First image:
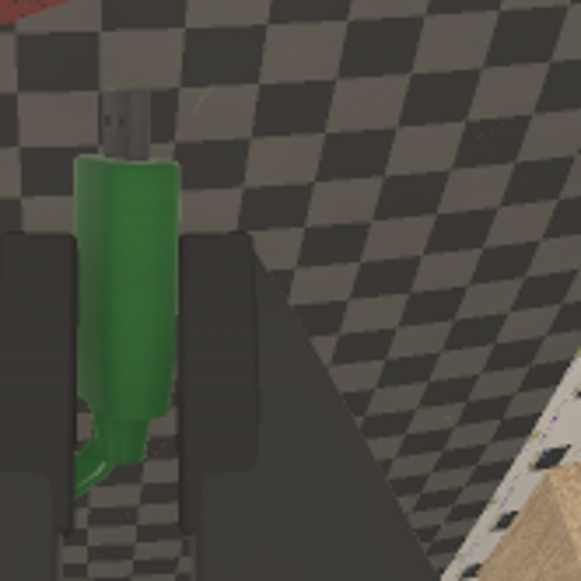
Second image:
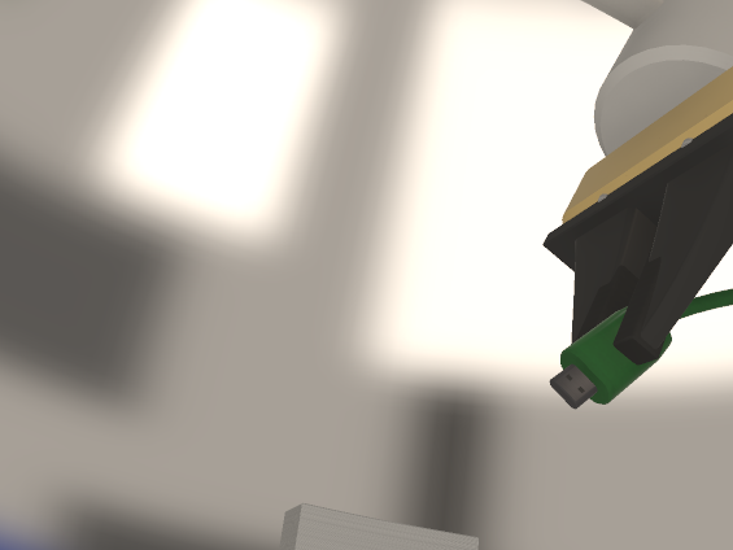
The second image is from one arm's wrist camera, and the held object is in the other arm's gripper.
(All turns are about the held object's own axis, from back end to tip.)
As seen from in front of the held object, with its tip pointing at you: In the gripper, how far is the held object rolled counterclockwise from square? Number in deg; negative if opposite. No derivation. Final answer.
+22
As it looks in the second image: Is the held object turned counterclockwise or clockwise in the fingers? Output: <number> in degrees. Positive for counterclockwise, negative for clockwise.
+22
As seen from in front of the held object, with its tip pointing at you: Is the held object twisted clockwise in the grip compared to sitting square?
no
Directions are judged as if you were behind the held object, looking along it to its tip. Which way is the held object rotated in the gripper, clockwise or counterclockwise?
clockwise
